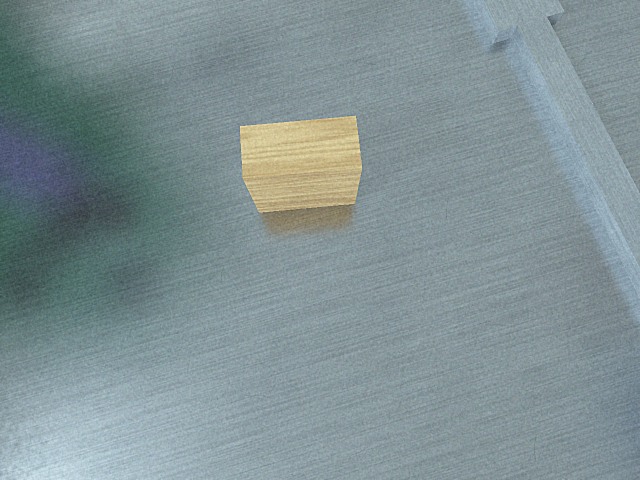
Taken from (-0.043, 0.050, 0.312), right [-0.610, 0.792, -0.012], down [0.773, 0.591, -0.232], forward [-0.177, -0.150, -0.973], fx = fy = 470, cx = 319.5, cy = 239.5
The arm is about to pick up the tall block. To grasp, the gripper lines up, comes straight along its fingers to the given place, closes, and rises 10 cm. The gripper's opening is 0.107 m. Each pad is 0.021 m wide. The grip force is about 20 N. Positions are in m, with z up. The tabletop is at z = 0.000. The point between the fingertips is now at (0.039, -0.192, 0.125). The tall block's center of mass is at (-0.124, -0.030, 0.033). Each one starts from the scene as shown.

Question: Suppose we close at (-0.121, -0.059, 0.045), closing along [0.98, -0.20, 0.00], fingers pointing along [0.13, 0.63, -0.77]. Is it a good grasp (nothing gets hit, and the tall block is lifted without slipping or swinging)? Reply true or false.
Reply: false

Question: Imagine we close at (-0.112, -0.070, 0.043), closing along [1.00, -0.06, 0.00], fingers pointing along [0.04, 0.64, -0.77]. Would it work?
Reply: No

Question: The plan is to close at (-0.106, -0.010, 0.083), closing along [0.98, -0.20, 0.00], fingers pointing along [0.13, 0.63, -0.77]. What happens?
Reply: The fingers miss it, and close on air.

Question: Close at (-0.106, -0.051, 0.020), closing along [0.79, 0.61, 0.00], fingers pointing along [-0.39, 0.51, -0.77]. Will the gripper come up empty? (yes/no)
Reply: no

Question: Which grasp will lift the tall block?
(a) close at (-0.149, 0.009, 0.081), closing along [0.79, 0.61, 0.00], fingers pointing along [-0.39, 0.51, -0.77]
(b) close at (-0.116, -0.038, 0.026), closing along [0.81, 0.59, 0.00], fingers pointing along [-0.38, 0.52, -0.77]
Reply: (b)

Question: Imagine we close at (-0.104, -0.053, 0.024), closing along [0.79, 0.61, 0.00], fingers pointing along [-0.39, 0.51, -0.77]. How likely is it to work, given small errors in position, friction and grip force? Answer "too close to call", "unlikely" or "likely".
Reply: likely
